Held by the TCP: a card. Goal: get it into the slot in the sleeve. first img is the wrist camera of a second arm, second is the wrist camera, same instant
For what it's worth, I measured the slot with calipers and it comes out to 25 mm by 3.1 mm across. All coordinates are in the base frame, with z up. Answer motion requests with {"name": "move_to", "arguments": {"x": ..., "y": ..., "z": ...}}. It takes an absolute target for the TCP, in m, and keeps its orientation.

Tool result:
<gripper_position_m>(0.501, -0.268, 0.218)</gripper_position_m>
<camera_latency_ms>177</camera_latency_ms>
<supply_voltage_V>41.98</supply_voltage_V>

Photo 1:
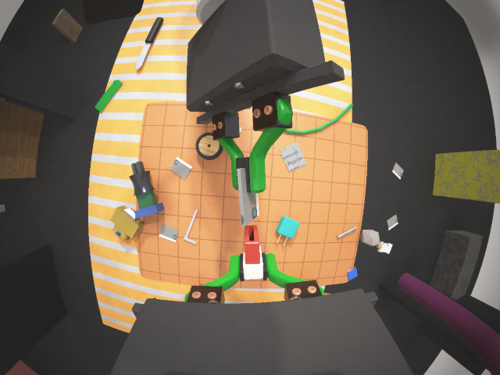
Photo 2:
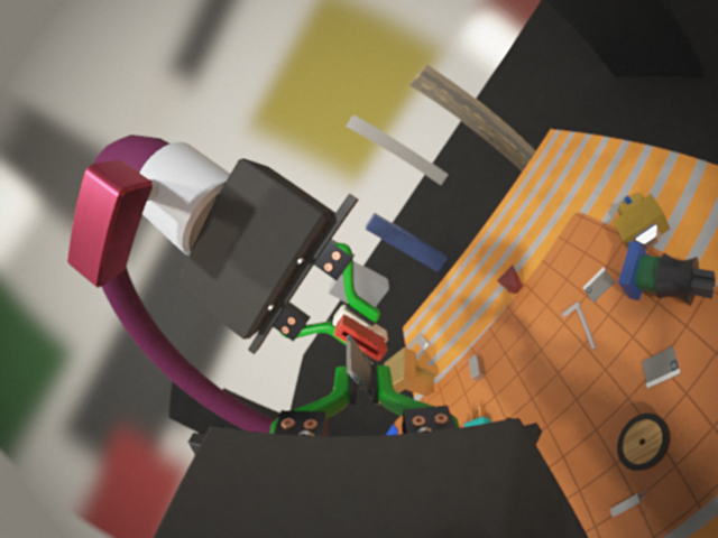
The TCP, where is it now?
(0.501, -0.268, 0.218)
